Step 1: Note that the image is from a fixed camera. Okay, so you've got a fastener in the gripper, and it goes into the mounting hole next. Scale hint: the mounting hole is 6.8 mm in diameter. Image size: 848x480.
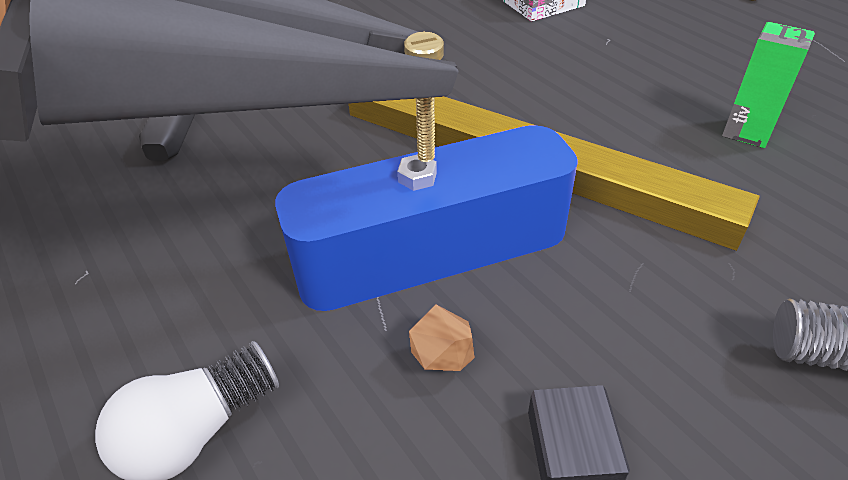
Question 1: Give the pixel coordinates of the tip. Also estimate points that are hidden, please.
[426, 156]
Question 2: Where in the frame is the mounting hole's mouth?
[416, 165]
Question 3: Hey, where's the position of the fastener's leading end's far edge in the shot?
[425, 151]
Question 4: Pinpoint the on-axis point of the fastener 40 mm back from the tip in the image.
[424, 53]
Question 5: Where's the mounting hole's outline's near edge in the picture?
[417, 171]
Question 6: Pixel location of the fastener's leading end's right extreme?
[434, 156]
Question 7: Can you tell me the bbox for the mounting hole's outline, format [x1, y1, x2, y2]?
[407, 159, 426, 171]
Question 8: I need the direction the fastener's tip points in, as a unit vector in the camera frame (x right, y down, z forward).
[0.02, 0.66, 0.75]
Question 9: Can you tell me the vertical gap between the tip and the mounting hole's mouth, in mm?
2.8 mm
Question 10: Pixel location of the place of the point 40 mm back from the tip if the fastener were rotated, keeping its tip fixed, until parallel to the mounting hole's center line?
[422, 50]
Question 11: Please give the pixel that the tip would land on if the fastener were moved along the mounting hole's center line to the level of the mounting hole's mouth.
[426, 163]
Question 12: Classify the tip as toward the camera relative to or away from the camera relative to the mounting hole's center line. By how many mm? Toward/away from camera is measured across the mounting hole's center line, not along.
away, 1.0 mm
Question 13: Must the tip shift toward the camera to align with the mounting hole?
yes
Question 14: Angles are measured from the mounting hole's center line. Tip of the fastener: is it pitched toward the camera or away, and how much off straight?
Away, 2.9°
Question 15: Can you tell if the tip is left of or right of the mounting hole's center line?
right
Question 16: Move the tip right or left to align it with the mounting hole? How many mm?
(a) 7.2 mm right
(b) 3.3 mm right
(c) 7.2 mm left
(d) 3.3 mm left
d
